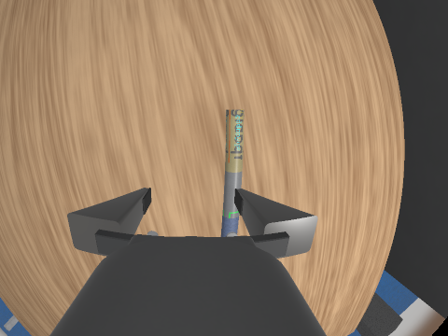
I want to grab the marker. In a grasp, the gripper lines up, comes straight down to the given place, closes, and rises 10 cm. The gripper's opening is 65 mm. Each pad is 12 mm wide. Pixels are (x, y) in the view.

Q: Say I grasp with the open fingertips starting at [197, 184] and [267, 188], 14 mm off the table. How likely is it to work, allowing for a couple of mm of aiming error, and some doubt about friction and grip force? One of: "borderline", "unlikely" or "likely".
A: unlikely
